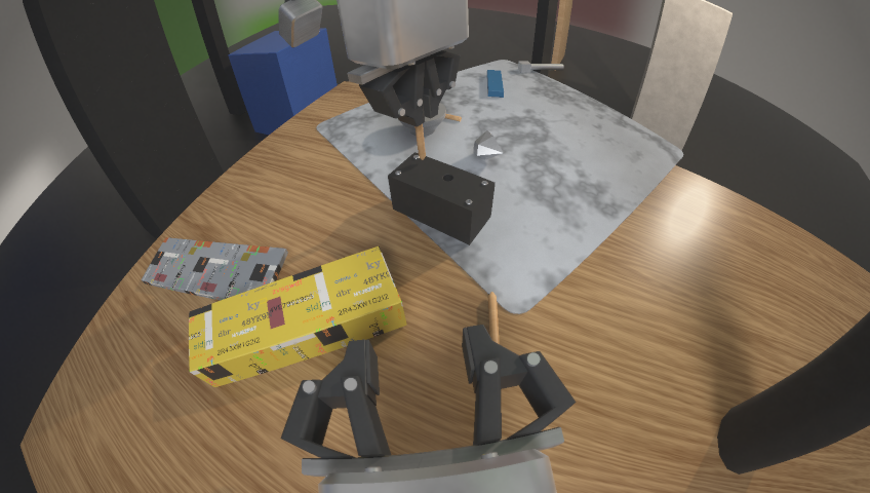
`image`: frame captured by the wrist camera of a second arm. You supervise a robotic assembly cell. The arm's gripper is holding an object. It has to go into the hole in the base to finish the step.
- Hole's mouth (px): [448, 177]
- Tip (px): [422, 159]
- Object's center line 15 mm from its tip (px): [420, 142]
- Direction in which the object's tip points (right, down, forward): [0.07, 0.64, 0.76]
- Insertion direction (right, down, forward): [0.03, 0.63, 0.78]
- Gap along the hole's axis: 3 mm
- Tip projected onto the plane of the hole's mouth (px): [422, 162]
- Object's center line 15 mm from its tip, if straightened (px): [421, 142]
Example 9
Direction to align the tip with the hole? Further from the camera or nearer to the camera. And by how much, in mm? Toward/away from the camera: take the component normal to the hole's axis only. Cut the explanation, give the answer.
19 mm nearer
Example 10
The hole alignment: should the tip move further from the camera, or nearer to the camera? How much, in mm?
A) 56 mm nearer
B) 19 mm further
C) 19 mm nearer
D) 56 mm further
C
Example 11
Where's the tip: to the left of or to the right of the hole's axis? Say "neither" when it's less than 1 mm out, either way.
Left
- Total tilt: 3 degrees
